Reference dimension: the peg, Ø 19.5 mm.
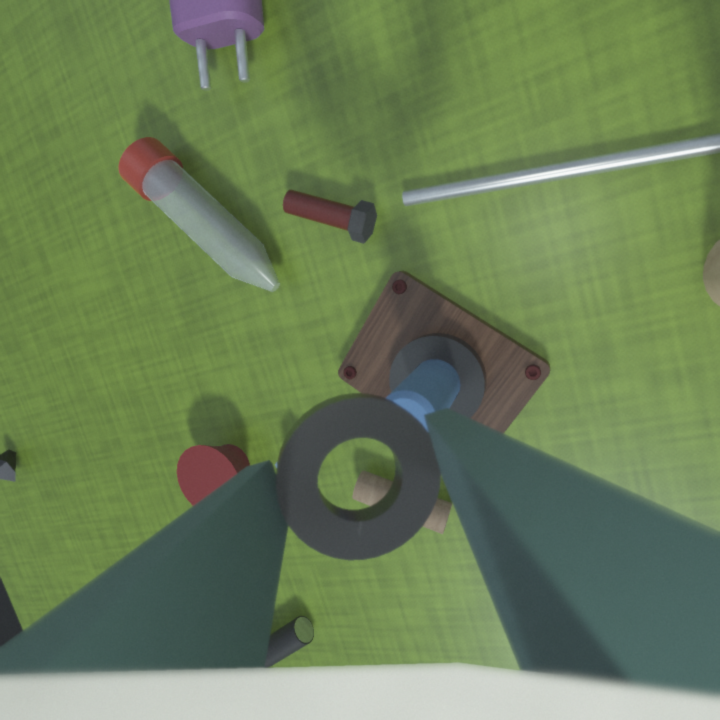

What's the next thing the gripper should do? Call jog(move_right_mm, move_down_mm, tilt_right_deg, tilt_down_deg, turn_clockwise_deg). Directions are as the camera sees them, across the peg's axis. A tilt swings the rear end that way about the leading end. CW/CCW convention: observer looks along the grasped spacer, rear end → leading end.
jog(2.1, 0.8, -30, 9, 0)

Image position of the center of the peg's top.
x=405, y=421

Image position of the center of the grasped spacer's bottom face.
x=355, y=470

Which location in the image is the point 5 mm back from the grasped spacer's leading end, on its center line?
x=359, y=477

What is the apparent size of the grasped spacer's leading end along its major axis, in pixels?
158

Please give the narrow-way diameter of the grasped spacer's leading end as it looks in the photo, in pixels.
149

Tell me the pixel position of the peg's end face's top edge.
x=405, y=398

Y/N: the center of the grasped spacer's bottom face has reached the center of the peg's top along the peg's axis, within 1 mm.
no

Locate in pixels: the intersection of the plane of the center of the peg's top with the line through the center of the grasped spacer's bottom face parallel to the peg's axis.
x=399, y=418

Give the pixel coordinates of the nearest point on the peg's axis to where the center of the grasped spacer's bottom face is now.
x=363, y=474
